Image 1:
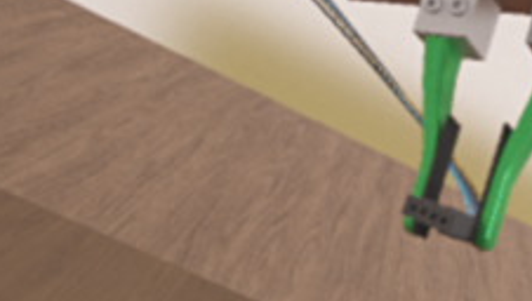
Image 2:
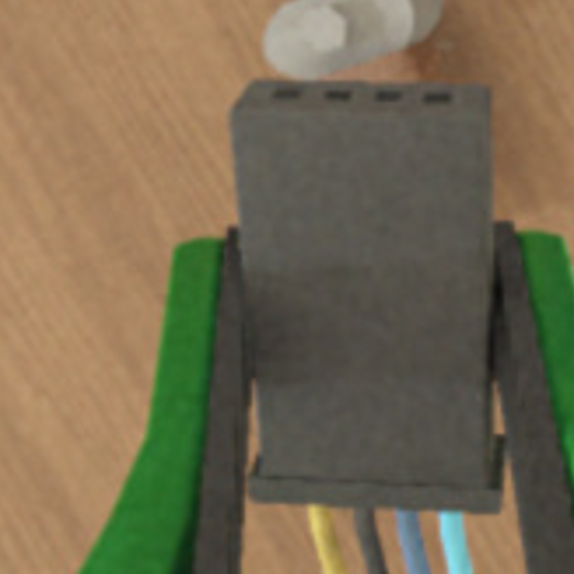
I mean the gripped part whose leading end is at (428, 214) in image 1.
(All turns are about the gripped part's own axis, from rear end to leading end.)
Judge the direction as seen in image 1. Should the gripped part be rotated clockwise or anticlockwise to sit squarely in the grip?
Anticlockwise
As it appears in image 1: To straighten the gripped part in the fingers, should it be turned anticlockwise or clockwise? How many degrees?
Anticlockwise, 11°
